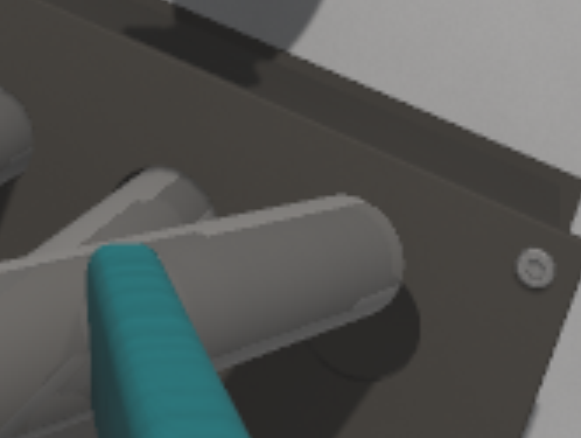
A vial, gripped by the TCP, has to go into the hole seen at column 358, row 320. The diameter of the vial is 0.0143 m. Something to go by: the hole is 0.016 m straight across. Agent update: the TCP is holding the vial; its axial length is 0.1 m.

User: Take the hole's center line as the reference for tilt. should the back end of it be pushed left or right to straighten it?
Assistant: right

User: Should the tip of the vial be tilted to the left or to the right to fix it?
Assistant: The tip should be tilted to the left.

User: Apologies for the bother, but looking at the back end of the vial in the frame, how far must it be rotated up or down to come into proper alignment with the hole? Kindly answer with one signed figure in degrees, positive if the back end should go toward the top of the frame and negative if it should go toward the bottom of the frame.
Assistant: -5°

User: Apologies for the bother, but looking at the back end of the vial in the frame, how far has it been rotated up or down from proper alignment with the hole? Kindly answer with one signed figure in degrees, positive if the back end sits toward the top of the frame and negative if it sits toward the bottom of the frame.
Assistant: +5°

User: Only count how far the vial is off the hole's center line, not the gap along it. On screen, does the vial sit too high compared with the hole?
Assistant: Yes

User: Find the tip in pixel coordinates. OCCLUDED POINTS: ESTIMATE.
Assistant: [350, 254]

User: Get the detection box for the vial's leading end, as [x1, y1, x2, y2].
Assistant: [301, 200, 400, 309]

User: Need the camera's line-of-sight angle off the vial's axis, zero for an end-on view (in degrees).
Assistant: 23 deg

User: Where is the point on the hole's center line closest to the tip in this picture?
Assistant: [342, 356]

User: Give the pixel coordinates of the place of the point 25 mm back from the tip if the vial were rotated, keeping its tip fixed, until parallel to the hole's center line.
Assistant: [323, 304]

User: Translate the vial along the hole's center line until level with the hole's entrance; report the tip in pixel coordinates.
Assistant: [365, 225]
